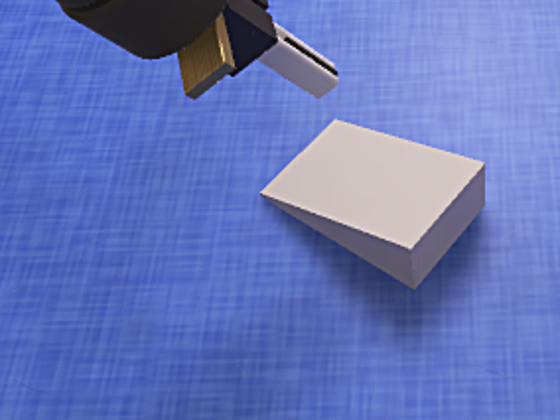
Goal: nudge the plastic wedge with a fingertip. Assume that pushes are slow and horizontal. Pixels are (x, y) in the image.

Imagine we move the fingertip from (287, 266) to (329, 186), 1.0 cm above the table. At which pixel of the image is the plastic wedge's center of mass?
(392, 199)

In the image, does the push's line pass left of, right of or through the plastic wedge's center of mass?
Left of it

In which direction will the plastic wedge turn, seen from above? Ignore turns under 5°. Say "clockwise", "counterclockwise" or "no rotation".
clockwise
